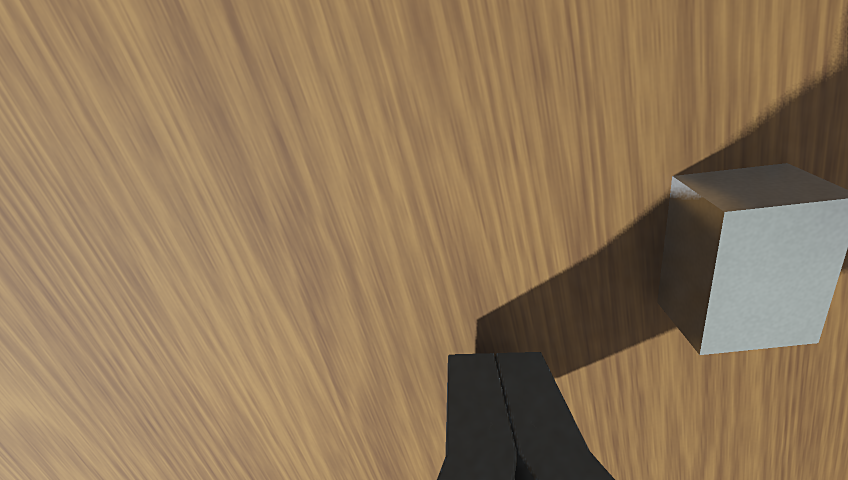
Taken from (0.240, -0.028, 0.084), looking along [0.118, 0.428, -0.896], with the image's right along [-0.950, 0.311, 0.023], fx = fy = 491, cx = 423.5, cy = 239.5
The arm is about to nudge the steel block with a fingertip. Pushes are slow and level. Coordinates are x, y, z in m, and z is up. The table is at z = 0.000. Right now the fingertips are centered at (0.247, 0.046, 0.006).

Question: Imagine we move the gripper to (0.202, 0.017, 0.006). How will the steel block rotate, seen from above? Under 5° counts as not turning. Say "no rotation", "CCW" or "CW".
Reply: CW

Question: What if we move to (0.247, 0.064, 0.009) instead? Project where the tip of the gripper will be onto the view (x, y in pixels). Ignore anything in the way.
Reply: (514, 451)

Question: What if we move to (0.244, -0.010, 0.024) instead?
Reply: (426, 158)

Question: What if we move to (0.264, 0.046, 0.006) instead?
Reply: (416, 405)
